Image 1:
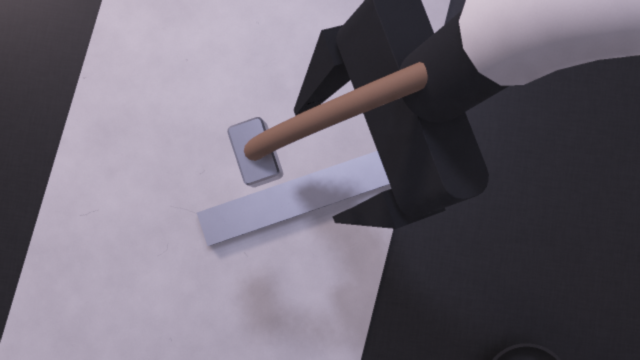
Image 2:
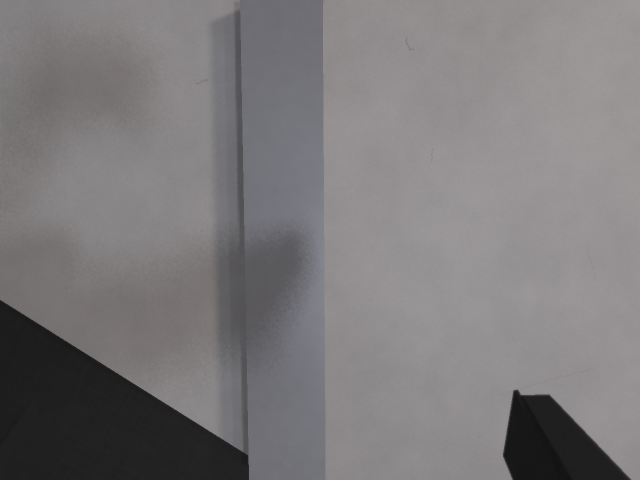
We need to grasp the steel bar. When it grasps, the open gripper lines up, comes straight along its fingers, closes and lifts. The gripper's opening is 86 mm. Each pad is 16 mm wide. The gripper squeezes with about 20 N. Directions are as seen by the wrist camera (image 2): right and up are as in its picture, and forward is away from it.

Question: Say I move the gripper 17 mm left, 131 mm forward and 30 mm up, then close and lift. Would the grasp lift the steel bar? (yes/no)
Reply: yes

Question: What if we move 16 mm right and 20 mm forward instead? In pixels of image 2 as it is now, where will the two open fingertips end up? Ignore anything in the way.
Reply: (164, 400) and (547, 391)

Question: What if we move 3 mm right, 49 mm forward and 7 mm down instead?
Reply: (147, 393) and (453, 386)
